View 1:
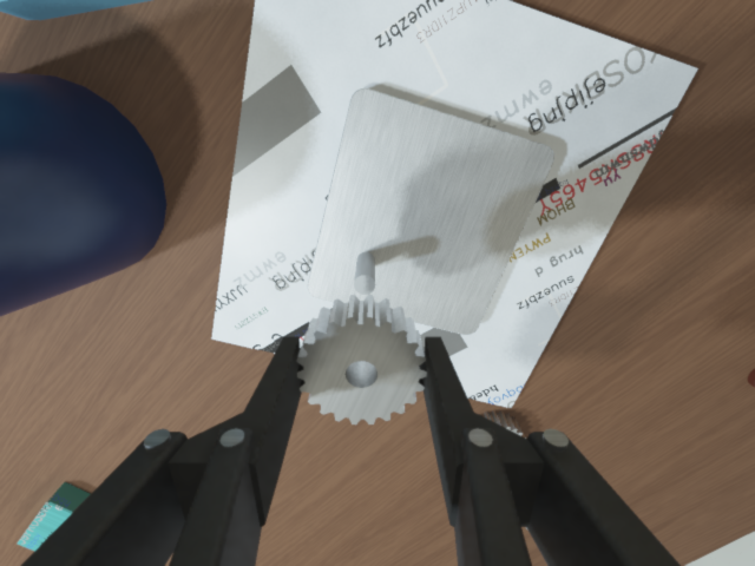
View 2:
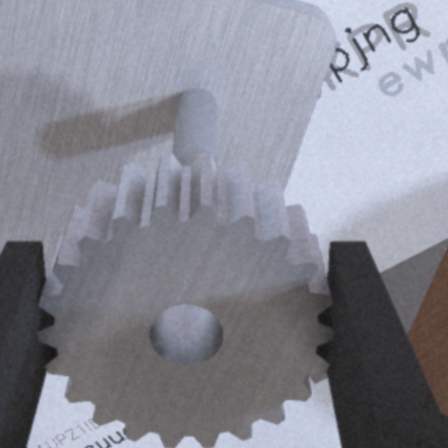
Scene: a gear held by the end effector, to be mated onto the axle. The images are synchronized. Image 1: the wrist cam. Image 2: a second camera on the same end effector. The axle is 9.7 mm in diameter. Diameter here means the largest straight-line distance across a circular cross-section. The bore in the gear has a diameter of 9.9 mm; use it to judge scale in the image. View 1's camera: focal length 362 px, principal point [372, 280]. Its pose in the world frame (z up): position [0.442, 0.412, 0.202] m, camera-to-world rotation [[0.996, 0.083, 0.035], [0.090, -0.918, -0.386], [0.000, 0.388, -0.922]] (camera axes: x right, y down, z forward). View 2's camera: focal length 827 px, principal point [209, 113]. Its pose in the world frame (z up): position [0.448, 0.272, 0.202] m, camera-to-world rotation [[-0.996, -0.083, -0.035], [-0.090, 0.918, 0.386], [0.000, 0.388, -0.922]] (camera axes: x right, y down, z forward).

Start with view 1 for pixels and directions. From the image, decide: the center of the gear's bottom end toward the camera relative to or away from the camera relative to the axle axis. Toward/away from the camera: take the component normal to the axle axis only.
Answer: away
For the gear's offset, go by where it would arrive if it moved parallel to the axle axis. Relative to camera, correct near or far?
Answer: Near
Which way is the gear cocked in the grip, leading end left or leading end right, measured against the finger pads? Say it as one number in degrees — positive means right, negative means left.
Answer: 0.0
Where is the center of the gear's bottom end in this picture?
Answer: [362, 346]
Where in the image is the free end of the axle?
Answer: [364, 285]
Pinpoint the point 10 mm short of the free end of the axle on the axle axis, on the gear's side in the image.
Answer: [364, 294]
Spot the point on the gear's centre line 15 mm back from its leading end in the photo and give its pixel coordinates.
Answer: [361, 374]
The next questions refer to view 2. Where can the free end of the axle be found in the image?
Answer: [194, 169]
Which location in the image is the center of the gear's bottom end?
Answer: [189, 271]
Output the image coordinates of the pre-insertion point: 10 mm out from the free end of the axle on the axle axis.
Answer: [194, 193]
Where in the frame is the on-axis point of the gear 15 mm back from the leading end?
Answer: [186, 334]
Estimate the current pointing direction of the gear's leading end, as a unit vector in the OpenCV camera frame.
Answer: [0.00, -0.39, 0.92]
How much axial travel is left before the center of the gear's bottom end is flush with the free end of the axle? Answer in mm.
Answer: 43.0 mm
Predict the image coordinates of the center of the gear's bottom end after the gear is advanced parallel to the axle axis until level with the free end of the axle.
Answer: [193, 149]
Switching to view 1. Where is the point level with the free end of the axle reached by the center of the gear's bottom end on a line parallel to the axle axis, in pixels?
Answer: [365, 294]
